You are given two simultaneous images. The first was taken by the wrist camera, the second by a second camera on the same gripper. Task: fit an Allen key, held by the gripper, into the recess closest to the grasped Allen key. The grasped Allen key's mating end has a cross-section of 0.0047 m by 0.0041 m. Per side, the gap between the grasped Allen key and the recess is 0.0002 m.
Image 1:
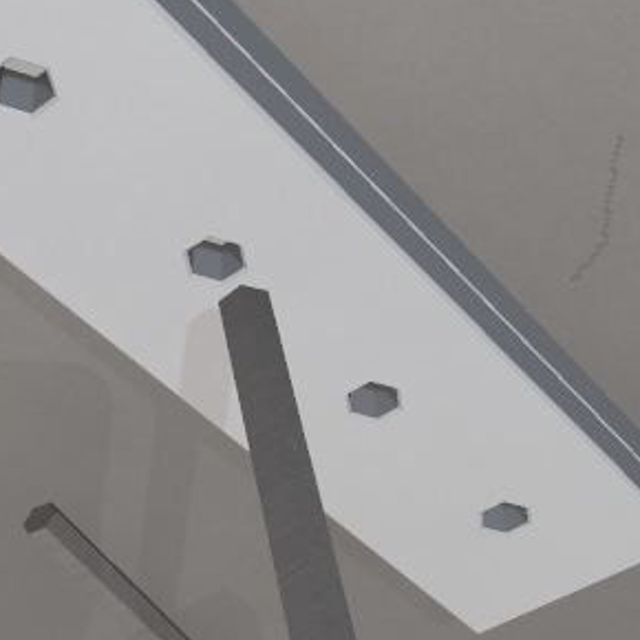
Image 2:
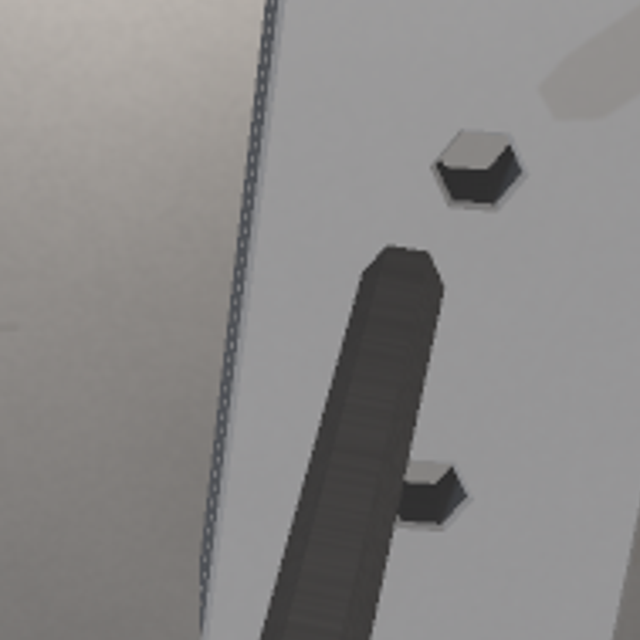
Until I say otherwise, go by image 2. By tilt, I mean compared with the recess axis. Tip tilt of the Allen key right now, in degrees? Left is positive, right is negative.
-10°
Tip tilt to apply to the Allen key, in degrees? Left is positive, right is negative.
+10°
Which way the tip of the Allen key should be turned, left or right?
It should be turned to the left.
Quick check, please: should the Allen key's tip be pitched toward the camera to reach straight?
Yes
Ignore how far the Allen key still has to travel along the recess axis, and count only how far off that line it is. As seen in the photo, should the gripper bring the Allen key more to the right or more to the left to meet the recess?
It should bring it more to the right.
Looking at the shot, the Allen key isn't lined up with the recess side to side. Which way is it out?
Left
